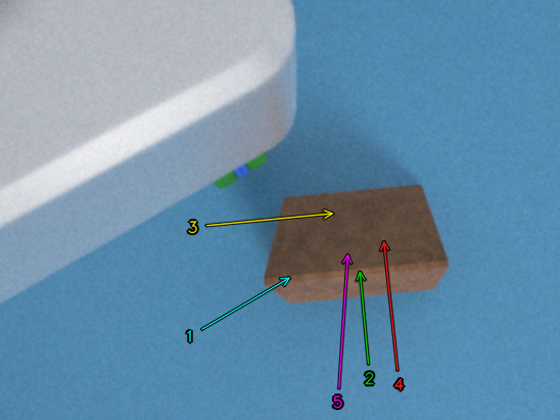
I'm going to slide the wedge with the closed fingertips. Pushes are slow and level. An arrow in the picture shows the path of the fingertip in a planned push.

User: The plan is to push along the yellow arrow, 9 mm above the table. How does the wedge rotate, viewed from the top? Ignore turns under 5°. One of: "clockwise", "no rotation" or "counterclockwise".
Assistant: clockwise

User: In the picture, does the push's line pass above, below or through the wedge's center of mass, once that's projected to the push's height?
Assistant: Above it

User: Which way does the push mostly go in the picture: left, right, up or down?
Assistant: right

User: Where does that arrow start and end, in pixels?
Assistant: From (206, 225) to (332, 213)
